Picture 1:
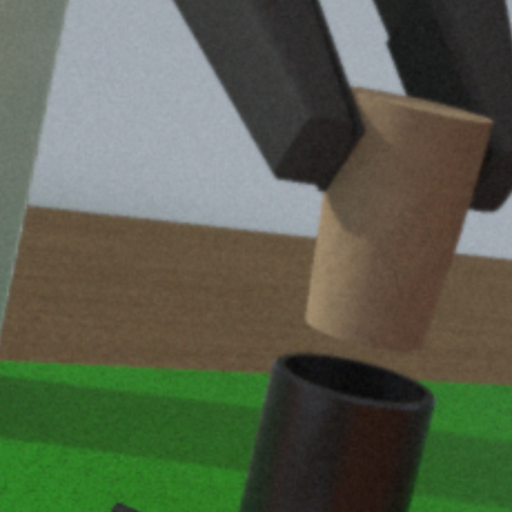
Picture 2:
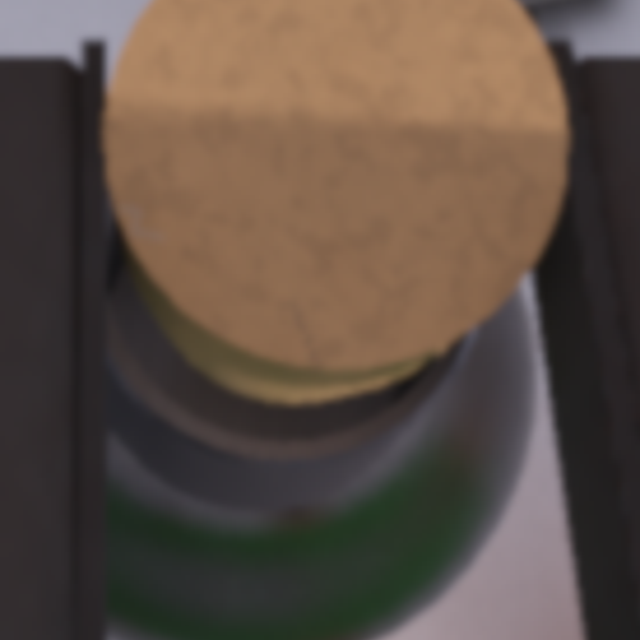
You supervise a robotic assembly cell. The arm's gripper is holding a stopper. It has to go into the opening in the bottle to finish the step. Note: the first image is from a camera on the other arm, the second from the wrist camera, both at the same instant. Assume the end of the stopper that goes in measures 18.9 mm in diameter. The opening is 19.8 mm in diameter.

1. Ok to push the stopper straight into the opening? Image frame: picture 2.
Yes. It's lined up and straight, so slide it straight in.
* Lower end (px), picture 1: (364, 332)
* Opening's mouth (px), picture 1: (355, 378)
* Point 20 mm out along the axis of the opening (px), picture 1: (389, 234)
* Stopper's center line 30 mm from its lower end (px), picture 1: (416, 114)
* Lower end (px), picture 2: (291, 251)
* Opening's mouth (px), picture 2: (283, 262)
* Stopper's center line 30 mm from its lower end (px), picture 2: (333, 143)
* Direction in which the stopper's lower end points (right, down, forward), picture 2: [0.00, 0.24, 0.97]
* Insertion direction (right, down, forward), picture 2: [0.00, 0.24, 0.97]
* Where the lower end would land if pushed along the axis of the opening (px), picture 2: (285, 269)
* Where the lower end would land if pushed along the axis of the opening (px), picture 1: (353, 377)
